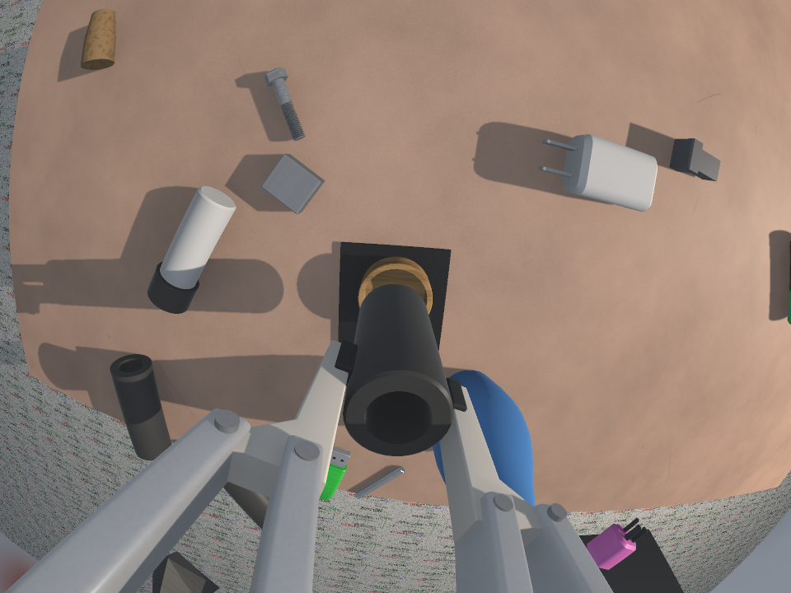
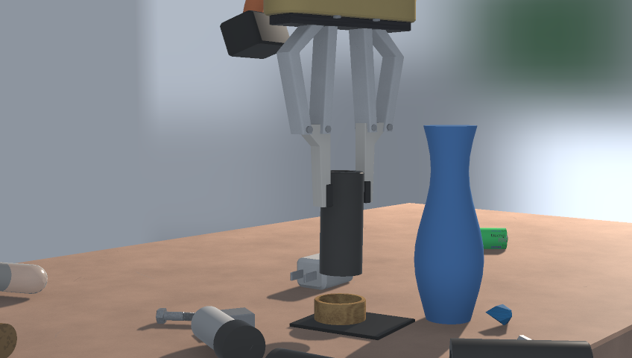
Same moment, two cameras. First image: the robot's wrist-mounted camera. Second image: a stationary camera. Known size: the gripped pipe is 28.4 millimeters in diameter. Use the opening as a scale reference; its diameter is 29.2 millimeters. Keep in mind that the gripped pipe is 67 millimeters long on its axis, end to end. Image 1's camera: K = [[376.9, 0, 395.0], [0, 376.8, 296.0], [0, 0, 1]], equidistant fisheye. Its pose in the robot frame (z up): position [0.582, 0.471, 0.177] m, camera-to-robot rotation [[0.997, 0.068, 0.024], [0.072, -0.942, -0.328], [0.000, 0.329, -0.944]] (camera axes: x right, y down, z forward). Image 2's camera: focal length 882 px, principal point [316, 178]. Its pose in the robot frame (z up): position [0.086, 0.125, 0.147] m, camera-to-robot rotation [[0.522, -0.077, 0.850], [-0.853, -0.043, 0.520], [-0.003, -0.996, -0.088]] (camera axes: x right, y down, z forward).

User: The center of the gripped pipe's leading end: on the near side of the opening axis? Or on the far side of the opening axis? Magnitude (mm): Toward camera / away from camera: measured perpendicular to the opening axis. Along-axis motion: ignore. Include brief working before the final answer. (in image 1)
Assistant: Image 1: tip at [393, 316], opening at [395, 299]
Image 2: tip at [340, 272], opening at [339, 298]
Let g be the gap along the axis, d the offset away from image 1's camera, and s the offset to the right in image 1
s ≈ -0.8 mm
In image 1 it looks 6.9 mm out along the axis: 0.34 g + 0.94 d + 0.01 s = 6.9
In image 2 it looks 17.1 mm out along the axis: 0.98 g - 0.1 d + 0.2 s = 17.1
Solving: g = 17.7 mm, d = 0.9 mm
=> 0.9 mm to the far side
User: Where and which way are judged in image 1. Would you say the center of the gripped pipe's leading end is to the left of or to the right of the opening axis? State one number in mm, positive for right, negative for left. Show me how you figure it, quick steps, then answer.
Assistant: Tip at [393, 316], opening at [395, 299]
Gap along the axis ≈ 17.8 mm
Pushed straight in, it lands at [393, 301]
Its miss has a component of 1.8 px left
Scale that way ≈ 2.19 px/mm
Offset = 1.8 / 2.19 = 0.8 mm
=> -0.8
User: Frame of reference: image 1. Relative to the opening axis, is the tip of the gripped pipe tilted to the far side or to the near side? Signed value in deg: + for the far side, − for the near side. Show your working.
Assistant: Tip at [393, 316]
50 mm back along its center line: [396, 382]
If it were straight, that would be at [392, 381]
The difference has a component of 1.4 px to the far side
At about 2.87 px/mm, that's 1.4 / 2.87 = 0.5 mm
Its tail end leans asin(0.5 / 50) = 1° that way, so its tip points to the near side
=> -1
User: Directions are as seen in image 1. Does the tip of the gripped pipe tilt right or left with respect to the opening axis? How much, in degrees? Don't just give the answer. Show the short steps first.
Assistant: Tip at [393, 316]
50 mm back along its center line: [396, 382]
If it were straight, that would be at [392, 381]
The difference has a component of 4.3 px right
At about 3.43 px/mm, that's 4.3 / 3.43 = 1.3 mm
Its tail end leans asin(1.3 / 50) = 1° that way, so its tip points left
=> 1 degree left
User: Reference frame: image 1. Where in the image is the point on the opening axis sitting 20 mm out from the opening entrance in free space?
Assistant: [395, 316]
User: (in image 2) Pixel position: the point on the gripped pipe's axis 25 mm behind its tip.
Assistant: [341, 235]
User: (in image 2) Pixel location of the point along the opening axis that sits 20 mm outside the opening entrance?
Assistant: [339, 269]
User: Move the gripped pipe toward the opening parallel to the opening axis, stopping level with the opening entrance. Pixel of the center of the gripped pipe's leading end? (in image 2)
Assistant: [340, 299]
